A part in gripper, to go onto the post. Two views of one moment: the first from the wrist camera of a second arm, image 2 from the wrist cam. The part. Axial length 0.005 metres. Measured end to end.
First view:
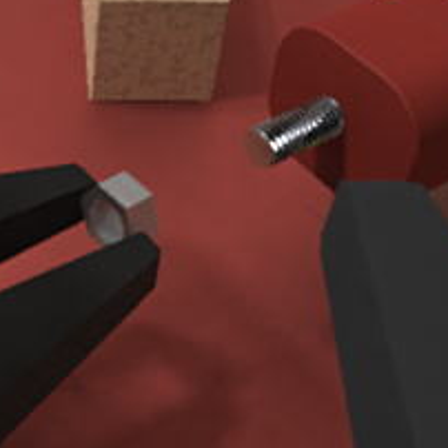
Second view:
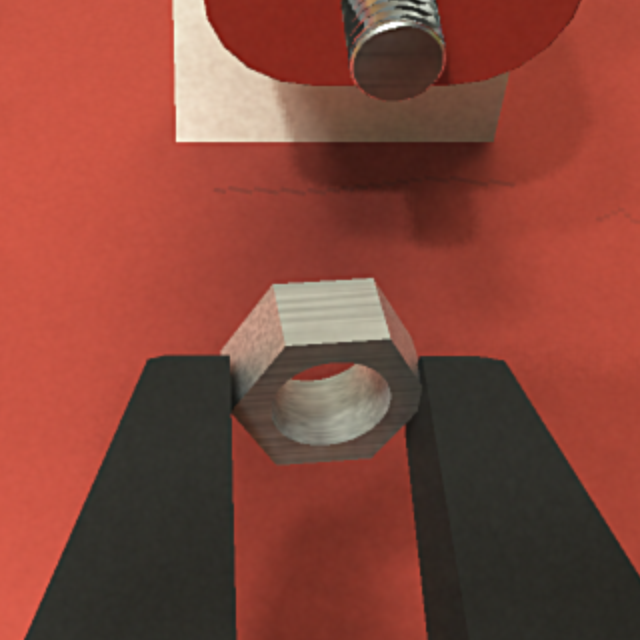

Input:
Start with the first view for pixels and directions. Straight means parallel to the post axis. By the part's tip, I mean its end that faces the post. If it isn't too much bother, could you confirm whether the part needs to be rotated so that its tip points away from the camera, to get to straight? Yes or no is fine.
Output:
No
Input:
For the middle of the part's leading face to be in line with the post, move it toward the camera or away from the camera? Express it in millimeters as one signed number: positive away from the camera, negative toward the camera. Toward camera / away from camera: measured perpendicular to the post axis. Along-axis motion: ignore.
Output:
-9.2
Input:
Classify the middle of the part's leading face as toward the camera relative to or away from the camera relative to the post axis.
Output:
Away
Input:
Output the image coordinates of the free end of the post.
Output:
(257, 149)
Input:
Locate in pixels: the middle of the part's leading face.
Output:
(134, 208)
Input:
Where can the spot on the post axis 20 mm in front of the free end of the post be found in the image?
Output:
(136, 205)
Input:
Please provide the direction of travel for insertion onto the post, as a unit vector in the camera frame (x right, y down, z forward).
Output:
[0.84, -0.39, 0.37]
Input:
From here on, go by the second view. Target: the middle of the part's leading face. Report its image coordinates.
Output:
(316, 340)
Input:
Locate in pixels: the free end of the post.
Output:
(398, 64)
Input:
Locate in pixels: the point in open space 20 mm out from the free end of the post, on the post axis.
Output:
(436, 308)
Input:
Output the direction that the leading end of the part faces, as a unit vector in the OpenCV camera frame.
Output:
[-0.10, -0.74, 0.67]
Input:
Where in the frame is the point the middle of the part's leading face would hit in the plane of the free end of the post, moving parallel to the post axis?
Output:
(302, 160)
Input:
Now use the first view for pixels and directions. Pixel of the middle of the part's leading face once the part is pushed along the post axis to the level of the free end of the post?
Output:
(223, 166)
